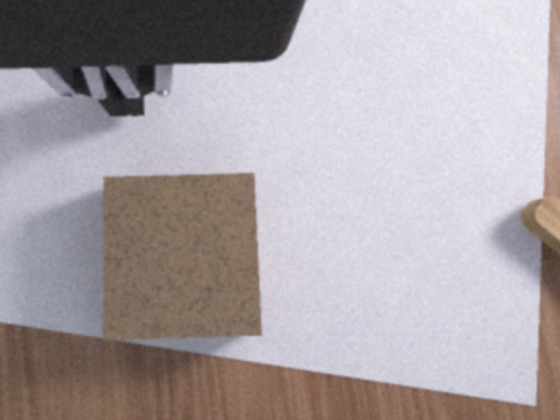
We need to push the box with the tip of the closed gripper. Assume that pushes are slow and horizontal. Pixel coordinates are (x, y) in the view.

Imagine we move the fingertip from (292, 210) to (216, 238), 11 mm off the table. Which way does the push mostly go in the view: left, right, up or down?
left

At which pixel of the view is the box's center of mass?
(181, 255)

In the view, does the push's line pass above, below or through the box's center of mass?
Through it

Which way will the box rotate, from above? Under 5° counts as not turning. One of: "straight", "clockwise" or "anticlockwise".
straight
